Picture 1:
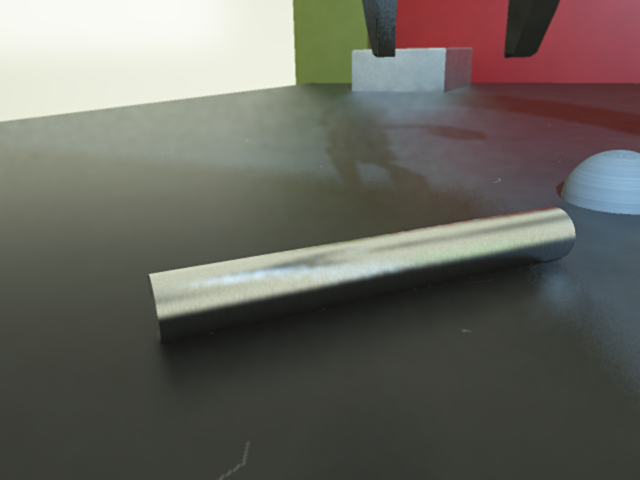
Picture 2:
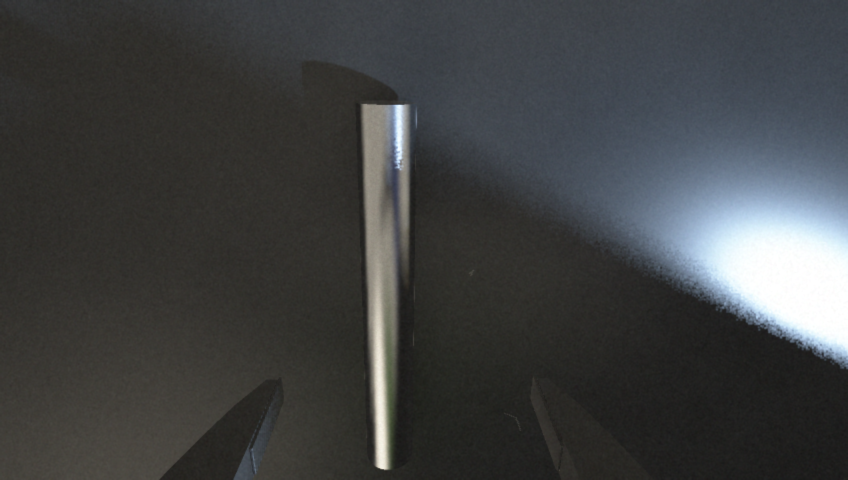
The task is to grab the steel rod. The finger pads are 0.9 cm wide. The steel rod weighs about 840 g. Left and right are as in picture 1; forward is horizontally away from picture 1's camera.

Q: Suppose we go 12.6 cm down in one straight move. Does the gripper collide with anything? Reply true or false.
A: true
